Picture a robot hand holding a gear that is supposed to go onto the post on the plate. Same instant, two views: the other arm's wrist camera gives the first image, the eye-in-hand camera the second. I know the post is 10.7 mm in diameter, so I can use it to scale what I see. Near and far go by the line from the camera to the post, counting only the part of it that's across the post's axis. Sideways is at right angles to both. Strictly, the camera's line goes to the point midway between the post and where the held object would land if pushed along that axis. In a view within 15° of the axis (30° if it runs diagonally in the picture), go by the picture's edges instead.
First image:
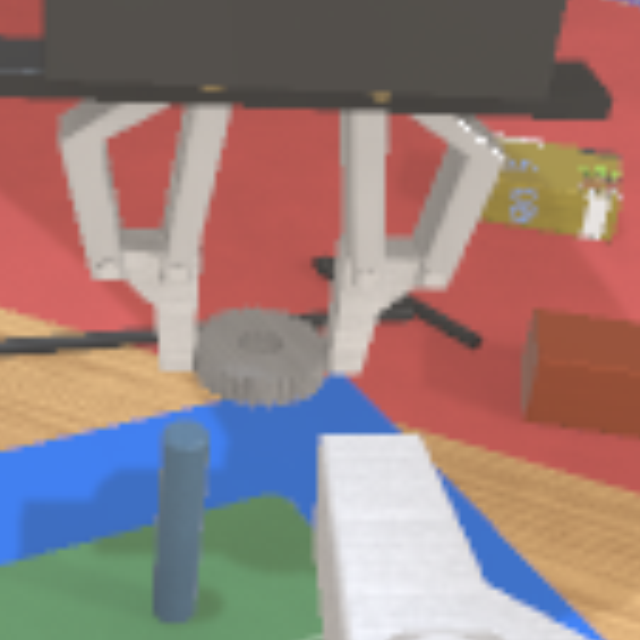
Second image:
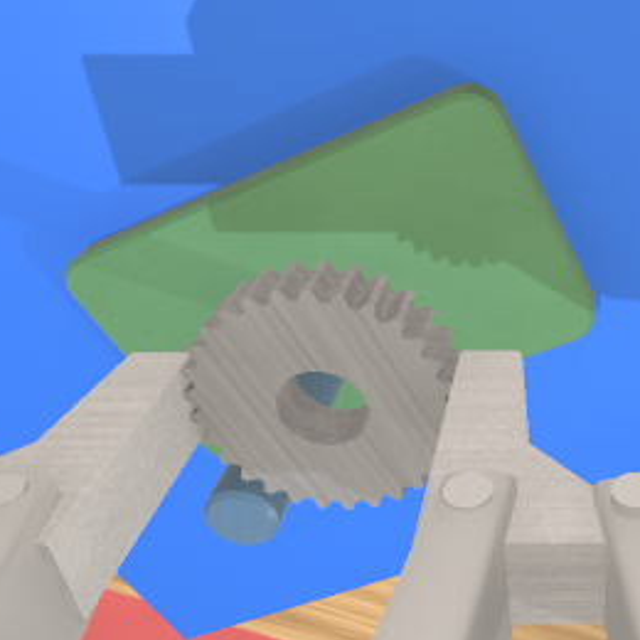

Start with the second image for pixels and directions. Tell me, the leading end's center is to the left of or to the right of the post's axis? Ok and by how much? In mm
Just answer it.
Right, 3.2 mm
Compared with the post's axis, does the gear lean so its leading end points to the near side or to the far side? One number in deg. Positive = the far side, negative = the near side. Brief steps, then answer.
If it were straight, the gear would be seen about 39° from end-on
It's seen about 39° from end-on
Its rear end leans 39 - 39 = 0°
So: 0
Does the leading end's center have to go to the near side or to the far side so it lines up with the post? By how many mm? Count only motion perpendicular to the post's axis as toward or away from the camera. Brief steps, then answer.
The second image: leading end at x=338, y=374, post at x=239, y=522
The first image: leading end at x=258, y=368, post at x=186, y=432
Let g be the gap along the axis, d the offset away from the second image's camera, and s the offset to the right in the second image
s ≈ 3.2 mm
In the second image it looks -20.4 mm out along the axis: 0.76 g + 0.65 d - 0.01 s = -20.4
In the first image it looks 16.3 mm out along the axis: 0.81 g - 0.54 d - 0.24 s = 16.3
Solving: g = 0.1 mm, d = -31.5 mm
So: Far side, 31.5 mm
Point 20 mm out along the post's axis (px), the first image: x=192, y=355
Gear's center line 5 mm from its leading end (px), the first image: x=260, y=350
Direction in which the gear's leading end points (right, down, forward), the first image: [-0.07, 0.82, 0.56]
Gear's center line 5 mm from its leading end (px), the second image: x=327, y=398
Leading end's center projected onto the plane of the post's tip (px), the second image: x=338, y=374
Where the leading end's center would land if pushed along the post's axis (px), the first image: x=258, y=368
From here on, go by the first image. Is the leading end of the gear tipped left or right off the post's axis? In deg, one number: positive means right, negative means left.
0
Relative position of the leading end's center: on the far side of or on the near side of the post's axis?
Far side
